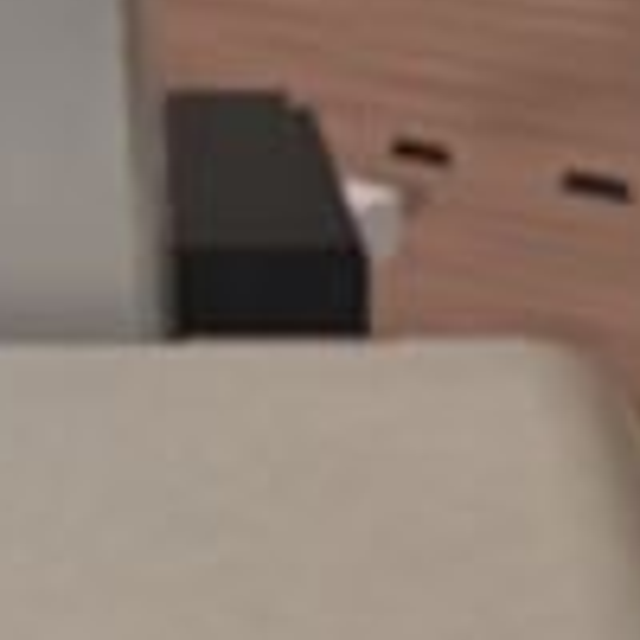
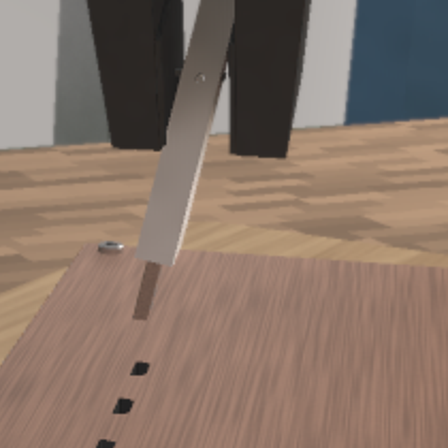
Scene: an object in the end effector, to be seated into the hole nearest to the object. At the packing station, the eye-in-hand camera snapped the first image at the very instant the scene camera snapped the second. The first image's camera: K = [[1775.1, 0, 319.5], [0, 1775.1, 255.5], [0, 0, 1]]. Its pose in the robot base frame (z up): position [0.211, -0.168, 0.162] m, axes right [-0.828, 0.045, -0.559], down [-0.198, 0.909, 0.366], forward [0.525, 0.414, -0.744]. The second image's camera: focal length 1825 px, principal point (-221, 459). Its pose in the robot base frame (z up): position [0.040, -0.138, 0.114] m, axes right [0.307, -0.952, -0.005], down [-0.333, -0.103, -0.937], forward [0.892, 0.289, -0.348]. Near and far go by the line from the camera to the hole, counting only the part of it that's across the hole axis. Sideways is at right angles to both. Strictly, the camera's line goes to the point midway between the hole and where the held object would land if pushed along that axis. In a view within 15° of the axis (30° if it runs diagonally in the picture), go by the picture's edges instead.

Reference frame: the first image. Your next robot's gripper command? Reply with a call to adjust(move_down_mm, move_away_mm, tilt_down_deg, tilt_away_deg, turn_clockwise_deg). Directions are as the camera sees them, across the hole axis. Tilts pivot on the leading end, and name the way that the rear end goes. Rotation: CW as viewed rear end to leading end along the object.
adjust(-1.8, 2.5, 6, 9, 0)
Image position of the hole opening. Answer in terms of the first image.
(420, 152)
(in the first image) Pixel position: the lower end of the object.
(397, 191)
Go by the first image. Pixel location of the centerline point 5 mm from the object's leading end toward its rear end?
(369, 203)
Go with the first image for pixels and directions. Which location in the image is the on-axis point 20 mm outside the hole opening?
(292, 232)
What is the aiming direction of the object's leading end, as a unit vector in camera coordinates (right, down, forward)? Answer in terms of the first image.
[0.51, -0.21, 0.84]
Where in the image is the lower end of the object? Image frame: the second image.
(142, 313)
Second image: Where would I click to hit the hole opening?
(140, 368)
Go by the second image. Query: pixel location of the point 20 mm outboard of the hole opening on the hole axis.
(150, 228)
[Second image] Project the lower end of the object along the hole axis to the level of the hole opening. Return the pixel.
(138, 375)
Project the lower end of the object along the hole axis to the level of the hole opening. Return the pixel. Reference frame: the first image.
(451, 157)
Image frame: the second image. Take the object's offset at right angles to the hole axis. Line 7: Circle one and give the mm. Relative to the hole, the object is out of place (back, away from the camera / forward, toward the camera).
Forward, toward the camera, 3.1 mm
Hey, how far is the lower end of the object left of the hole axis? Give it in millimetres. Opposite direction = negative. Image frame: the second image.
0.2
